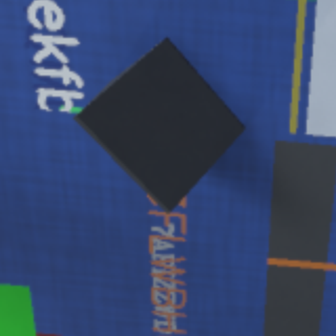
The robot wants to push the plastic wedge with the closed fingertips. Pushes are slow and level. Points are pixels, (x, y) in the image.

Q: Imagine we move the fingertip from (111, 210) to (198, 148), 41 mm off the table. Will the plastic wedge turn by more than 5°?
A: Yes

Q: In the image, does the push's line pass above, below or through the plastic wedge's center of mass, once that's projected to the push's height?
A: Below it

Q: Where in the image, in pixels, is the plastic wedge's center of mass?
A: (163, 123)

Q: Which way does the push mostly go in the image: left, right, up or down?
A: right
